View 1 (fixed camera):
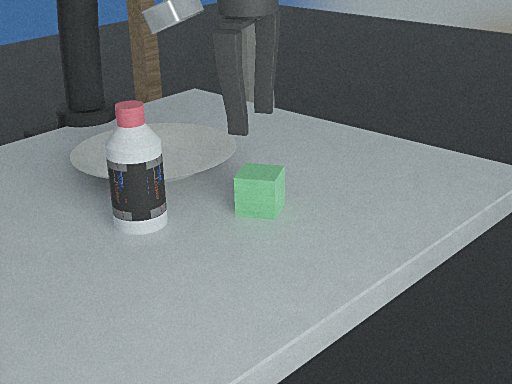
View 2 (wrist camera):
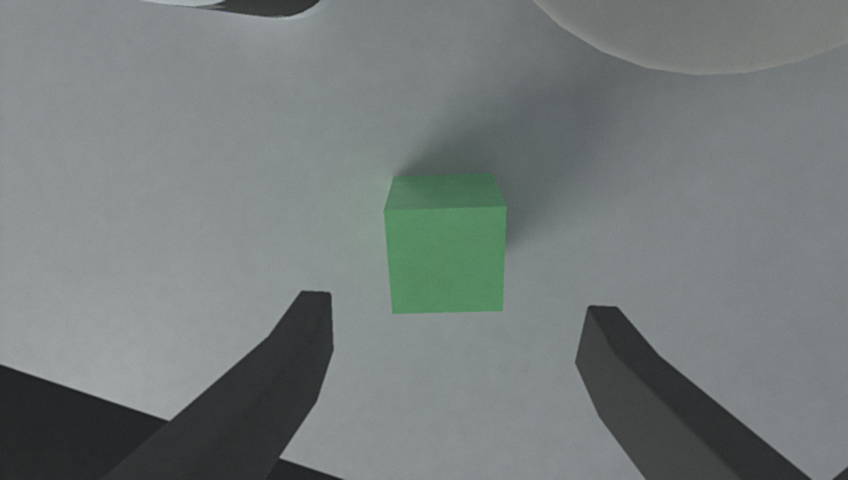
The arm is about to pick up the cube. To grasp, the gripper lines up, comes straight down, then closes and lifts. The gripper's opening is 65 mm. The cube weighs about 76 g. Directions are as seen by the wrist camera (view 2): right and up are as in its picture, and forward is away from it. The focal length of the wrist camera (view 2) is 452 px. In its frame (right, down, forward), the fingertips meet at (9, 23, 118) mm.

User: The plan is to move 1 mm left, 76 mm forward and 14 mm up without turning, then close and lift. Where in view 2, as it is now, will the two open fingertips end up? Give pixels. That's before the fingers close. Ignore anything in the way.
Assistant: (366, 258) and (517, 266)

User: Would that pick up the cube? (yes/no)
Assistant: yes

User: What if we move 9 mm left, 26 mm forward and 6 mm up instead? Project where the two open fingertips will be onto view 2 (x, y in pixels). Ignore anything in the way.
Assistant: (321, 290) and (524, 300)

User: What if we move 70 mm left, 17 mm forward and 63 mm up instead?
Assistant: (111, 101) and (327, 112)

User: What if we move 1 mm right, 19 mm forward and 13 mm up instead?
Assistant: (349, 268) and (563, 279)
